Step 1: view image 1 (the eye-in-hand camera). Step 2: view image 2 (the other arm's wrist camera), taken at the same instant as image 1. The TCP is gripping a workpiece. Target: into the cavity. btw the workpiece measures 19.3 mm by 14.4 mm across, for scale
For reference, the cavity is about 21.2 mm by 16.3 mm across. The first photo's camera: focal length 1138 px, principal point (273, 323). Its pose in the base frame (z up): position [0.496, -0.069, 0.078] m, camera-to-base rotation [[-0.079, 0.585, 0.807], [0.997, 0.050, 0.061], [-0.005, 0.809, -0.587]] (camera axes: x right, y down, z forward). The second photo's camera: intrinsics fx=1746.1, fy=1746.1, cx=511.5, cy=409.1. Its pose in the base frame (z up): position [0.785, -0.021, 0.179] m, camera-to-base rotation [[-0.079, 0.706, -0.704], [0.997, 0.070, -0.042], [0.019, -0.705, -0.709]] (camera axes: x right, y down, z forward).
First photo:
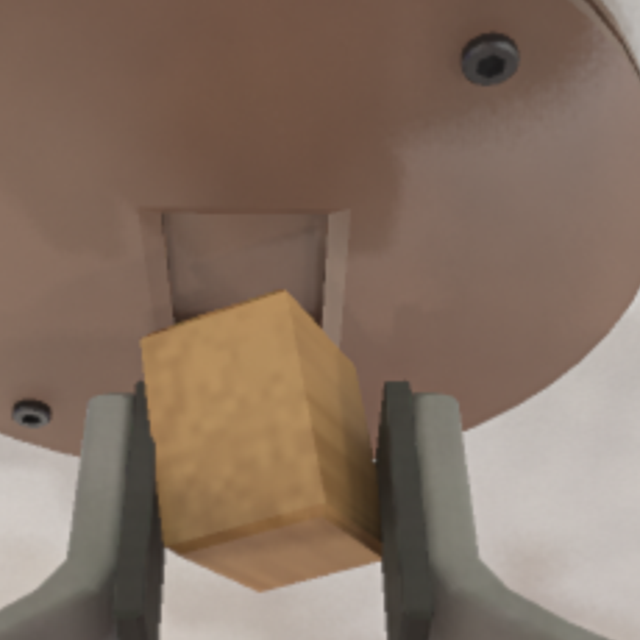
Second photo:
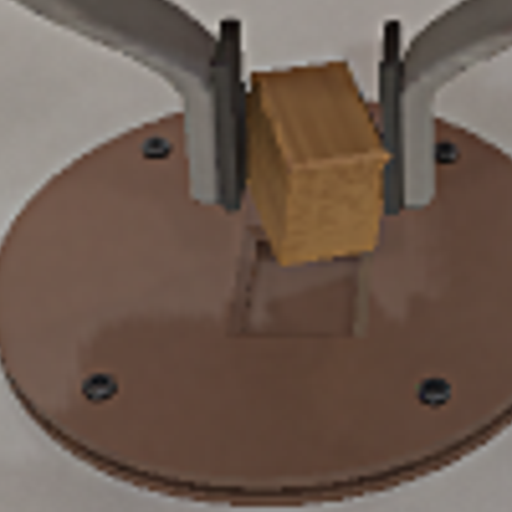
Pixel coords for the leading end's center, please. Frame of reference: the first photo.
(252, 346)
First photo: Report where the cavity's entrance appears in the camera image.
(246, 289)
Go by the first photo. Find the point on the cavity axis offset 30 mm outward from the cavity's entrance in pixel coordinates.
(240, 557)
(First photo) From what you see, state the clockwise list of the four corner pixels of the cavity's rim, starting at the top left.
(160, 221), (329, 222), (321, 347), (175, 347)
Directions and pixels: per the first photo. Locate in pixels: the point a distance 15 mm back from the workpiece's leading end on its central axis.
(277, 493)
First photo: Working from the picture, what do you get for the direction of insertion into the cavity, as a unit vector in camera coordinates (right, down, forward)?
[0.00, -0.81, 0.59]
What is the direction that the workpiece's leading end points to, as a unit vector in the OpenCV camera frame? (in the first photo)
[-0.15, -0.88, 0.45]
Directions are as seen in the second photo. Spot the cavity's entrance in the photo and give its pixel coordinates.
(303, 280)
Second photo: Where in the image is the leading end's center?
(306, 212)
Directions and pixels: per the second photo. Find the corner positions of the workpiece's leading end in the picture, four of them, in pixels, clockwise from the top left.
(247, 176), (328, 162), (367, 249), (283, 265)
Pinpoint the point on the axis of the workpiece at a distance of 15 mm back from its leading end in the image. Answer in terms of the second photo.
(315, 141)
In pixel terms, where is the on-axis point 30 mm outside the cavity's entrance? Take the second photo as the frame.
(289, 115)
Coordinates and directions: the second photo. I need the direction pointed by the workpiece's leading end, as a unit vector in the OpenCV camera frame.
[-0.18, 0.58, 0.79]
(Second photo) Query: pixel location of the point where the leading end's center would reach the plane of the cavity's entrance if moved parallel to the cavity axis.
(310, 263)
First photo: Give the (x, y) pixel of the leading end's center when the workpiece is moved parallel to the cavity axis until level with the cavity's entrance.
(254, 266)
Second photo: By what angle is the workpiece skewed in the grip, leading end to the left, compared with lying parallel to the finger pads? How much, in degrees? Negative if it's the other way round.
9
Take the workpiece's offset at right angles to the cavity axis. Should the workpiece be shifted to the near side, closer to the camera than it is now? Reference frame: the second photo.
Yes
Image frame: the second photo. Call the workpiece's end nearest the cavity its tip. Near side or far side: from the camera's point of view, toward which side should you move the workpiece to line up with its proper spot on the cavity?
Near side
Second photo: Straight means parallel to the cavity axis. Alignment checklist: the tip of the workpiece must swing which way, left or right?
right
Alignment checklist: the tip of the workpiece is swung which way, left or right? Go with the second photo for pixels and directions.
left
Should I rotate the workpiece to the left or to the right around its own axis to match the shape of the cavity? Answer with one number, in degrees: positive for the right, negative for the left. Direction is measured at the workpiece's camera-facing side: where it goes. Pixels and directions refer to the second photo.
-23
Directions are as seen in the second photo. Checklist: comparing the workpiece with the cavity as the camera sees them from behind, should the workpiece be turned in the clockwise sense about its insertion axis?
Yes
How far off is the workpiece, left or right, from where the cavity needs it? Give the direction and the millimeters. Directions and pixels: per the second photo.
1.3 mm right
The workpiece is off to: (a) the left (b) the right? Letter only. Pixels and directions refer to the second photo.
b
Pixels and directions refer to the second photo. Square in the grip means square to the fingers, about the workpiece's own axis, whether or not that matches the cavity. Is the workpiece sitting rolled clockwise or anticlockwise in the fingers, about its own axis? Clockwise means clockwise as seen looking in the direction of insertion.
anticlockwise
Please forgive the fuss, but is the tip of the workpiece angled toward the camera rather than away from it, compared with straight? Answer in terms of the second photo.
No
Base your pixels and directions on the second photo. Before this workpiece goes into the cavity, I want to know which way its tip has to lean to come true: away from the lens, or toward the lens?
Toward the lens
